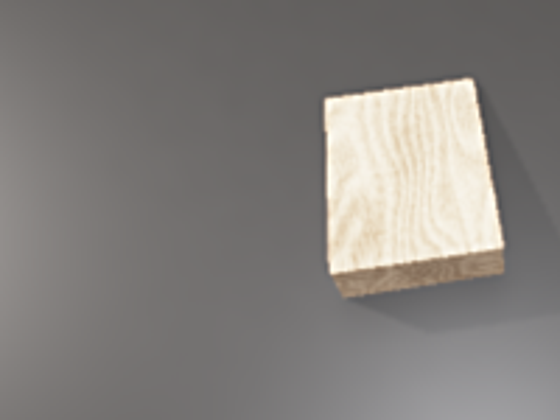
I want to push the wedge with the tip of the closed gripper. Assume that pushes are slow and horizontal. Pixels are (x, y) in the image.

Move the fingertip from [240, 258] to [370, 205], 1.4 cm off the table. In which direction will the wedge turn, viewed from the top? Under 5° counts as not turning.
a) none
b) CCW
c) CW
a
